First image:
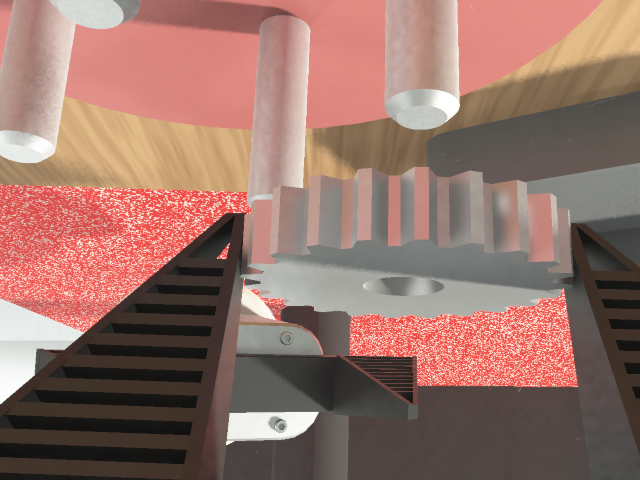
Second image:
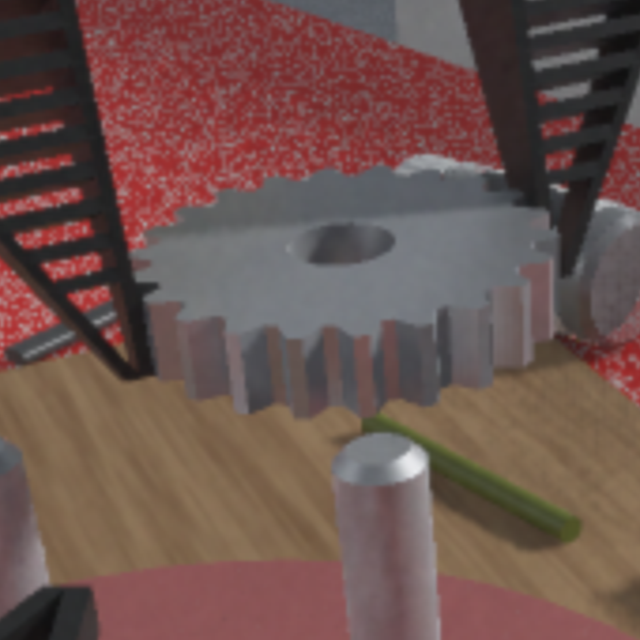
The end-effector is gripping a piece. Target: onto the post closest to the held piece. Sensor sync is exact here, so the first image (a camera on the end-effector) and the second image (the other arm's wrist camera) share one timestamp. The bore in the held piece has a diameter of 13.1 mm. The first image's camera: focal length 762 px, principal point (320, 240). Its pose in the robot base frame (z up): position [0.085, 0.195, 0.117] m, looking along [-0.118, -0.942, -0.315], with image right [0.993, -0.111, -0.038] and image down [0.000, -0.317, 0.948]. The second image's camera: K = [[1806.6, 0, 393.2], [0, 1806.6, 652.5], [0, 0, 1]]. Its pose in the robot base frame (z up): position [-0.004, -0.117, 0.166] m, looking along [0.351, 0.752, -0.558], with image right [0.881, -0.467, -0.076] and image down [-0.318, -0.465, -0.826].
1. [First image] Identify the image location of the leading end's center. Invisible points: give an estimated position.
(403, 227)
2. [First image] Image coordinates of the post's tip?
(421, 118)
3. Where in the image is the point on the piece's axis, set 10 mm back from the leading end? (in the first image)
(403, 286)
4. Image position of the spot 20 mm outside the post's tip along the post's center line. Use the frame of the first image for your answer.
(422, 227)
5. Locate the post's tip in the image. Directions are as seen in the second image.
(378, 448)
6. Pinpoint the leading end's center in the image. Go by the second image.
(348, 319)
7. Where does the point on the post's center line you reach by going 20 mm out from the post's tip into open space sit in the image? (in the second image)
(365, 307)
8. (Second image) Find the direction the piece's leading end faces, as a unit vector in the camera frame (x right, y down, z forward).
[0.06, 0.81, 0.58]
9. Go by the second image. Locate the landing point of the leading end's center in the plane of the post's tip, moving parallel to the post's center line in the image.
(361, 458)
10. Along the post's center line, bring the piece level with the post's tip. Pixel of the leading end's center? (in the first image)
(404, 121)
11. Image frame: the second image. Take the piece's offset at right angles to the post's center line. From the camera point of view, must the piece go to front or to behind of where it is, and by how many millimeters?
To behind, 2 mm
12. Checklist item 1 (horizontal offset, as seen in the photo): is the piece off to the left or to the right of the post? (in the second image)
Left
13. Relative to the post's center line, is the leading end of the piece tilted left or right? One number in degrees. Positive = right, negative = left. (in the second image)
-1
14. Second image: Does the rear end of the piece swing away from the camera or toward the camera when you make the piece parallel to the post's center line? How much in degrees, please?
Away, 1°
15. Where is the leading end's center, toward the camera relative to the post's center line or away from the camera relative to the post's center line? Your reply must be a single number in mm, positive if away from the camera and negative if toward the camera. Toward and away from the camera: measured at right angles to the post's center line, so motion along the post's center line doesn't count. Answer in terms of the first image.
1
